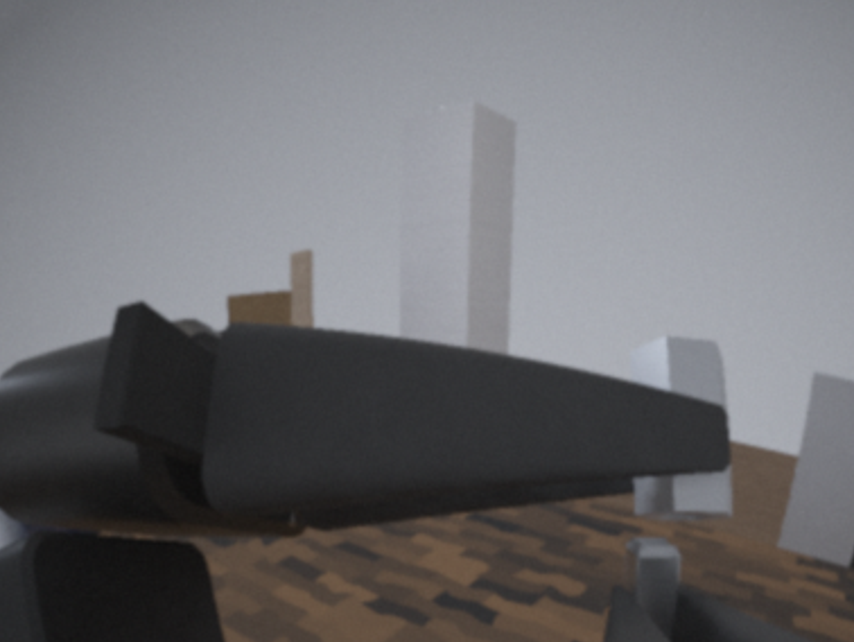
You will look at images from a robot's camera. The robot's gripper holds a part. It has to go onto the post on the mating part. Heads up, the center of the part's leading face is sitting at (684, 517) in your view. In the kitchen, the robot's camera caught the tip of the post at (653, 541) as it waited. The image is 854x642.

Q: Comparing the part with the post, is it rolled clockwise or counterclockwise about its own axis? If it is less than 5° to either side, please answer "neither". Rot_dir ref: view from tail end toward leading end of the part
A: neither
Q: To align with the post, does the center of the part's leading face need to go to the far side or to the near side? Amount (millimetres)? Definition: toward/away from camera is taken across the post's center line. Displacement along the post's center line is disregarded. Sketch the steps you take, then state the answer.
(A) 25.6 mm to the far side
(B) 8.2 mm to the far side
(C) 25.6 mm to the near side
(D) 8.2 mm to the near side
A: Leading end at (684, 517), post at (653, 541)
Gap along the axis ≈ 4.0 mm
Pushed straight on, it lands at (683, 534)
Its miss has a component of 9.6 px to the far side
Scale that way ≈ 1.17 px/mm
Offset = 9.6 / 1.17 = 8.2 mm
So: D
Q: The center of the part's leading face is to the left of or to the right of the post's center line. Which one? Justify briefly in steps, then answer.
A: Leading end at (684, 517), post at (653, 541)
Gap along the axis ≈ 4.0 mm
Pushed straight on, it lands at (683, 534)
Its miss has a component of 29.2 px right
Scale that way ≈ 4.66 px/mm
Offset = 29.2 / 4.66 = 6.3 mm
So: right
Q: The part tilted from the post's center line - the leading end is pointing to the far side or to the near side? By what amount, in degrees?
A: near side, 17°
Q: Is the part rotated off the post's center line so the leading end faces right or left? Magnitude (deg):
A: right, 5°
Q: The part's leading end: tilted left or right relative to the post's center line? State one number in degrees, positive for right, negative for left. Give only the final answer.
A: 5
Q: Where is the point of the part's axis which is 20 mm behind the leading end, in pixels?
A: (682, 427)
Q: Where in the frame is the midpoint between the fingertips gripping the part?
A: (708, 450)
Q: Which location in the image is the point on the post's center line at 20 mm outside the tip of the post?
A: (659, 444)
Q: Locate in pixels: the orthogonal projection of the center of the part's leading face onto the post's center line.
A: (654, 523)
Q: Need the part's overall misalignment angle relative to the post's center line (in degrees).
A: 18°
